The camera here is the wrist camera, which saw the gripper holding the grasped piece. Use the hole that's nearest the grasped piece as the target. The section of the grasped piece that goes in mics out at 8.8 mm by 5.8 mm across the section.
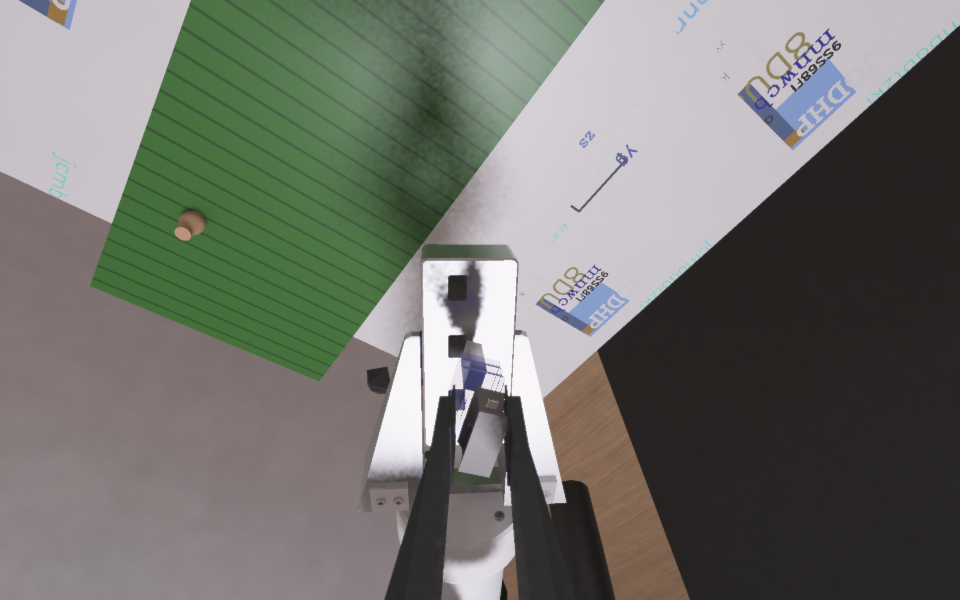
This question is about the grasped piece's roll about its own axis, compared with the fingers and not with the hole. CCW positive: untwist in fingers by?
+17°

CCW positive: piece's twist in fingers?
-17°

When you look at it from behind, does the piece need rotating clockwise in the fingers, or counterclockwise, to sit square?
counterclockwise

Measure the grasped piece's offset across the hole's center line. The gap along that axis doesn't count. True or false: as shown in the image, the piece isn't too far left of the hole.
True

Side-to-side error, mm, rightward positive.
5 mm

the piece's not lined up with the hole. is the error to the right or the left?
to the right

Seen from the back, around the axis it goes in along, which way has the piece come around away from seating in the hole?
Clockwise

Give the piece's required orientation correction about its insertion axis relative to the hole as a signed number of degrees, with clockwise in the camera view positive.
-16°
